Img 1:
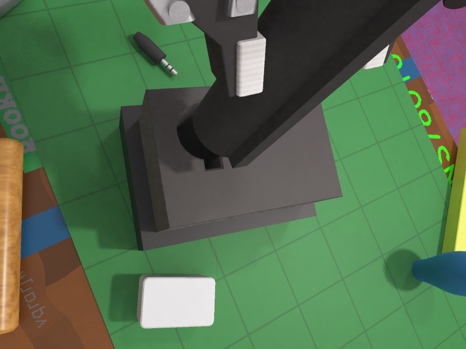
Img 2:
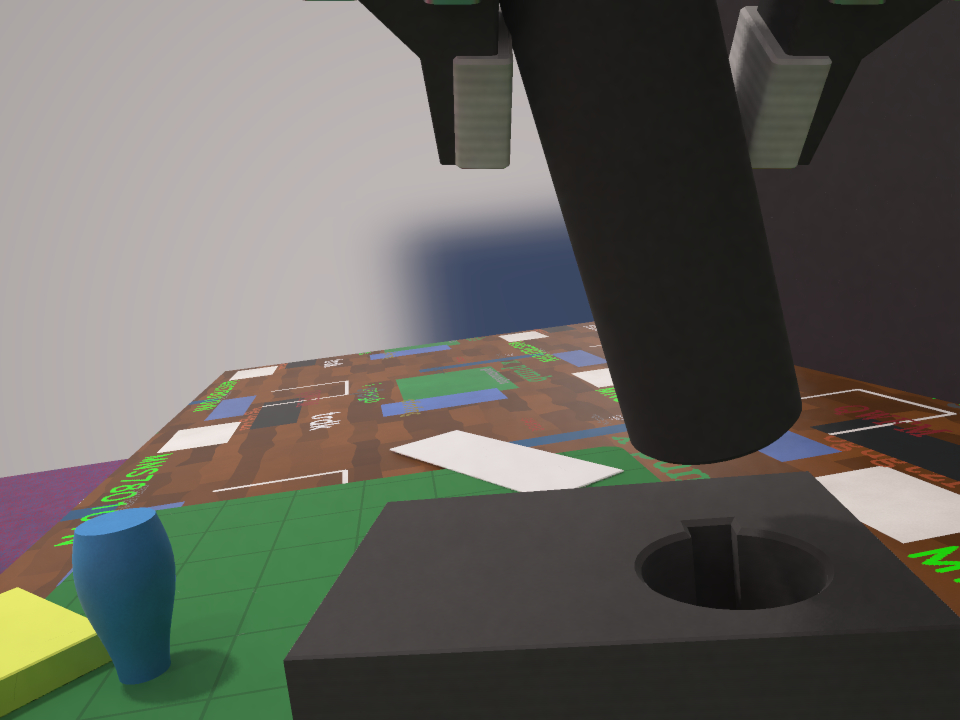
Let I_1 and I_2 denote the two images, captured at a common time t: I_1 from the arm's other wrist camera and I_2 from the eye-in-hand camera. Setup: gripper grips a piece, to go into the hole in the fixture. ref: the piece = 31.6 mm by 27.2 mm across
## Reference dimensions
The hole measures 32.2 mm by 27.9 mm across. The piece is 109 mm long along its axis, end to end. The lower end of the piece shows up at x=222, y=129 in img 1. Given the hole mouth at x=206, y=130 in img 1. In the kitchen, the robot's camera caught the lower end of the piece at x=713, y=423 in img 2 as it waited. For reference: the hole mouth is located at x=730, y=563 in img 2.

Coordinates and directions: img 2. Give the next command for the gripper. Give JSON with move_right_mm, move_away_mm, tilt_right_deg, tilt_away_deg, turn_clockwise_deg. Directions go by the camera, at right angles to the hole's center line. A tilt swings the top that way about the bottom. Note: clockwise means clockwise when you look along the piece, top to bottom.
{"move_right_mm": 1.1, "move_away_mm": -6.1, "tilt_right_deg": 9, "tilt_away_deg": 13, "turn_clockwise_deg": 6}
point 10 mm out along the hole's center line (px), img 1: x=212, y=123
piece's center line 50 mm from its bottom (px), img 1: x=294, y=47
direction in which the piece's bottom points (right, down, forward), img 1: [-0.45, 0.39, 0.80]
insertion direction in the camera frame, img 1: [-0.32, 0.18, 0.93]
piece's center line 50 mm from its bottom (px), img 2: x=634, y=115
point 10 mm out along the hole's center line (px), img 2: x=726, y=503
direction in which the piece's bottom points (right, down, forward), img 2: [0.32, 0.90, 0.31]
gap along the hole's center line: 21.3 mm
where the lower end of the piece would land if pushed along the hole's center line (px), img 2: x=722, y=547
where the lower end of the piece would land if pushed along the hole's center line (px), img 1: x=209, y=142

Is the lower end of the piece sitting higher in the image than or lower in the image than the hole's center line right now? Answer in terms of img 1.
lower

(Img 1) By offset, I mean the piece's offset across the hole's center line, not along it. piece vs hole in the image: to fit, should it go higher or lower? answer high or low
high
